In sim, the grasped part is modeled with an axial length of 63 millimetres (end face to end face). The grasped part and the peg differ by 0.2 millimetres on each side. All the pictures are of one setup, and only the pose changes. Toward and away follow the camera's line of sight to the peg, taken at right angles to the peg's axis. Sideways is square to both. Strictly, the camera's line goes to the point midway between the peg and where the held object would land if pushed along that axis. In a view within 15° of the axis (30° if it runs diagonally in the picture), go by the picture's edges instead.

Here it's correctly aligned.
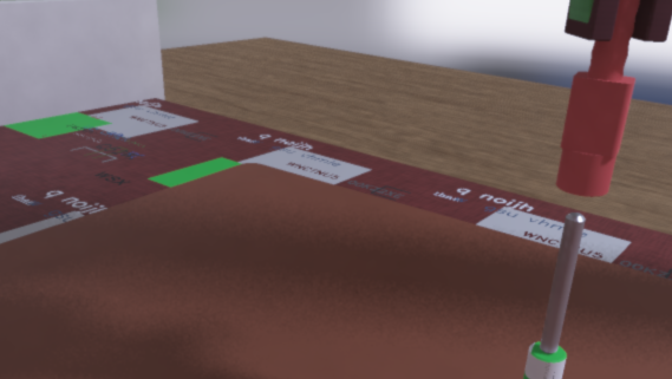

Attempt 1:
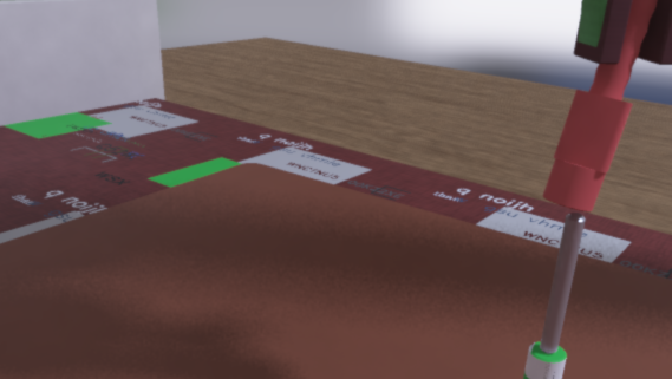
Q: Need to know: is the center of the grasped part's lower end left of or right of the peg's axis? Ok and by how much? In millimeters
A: left, 3.3 mm
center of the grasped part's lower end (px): (566, 203)
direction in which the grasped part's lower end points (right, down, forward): [-0.24, 0.92, 0.30]
